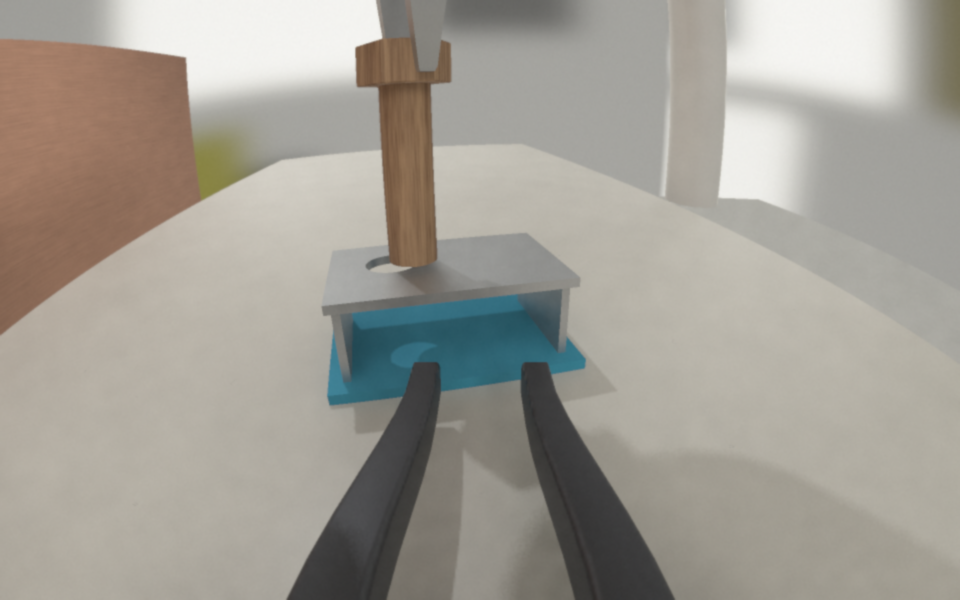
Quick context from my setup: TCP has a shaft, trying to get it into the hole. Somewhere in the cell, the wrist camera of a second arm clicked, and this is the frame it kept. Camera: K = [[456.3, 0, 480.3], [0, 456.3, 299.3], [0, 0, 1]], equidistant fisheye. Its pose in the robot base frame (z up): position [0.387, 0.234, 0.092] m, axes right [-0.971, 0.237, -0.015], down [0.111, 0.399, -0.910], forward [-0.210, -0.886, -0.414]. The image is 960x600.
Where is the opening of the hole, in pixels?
(391, 263)
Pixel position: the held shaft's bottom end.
(413, 258)
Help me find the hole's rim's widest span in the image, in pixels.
52
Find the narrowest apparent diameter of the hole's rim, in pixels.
17
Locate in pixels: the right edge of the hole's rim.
(416, 261)
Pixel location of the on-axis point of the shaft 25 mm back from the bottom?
(409, 192)
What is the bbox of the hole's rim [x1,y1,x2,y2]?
[365, 255, 416, 272]
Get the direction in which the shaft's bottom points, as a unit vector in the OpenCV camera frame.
[0.01, 0.91, 0.41]
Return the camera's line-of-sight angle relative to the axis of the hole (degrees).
71
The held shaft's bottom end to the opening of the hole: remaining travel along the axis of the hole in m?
0.002 m
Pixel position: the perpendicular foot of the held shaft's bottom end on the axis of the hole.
(390, 258)
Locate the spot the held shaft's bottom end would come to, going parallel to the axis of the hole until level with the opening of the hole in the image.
(413, 263)
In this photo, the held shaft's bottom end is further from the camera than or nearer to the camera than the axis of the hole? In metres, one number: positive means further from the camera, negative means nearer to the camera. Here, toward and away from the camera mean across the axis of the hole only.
-0.003
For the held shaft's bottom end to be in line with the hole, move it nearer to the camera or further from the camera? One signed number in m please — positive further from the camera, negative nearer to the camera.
0.003
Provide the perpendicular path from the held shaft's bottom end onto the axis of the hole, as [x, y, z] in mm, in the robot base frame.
[8.4, -3.0, 0.0]
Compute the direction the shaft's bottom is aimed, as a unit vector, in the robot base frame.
[0.00, 0.00, -1.00]
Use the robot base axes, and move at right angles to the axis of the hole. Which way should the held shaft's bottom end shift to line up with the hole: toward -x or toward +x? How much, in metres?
0.008 m +x
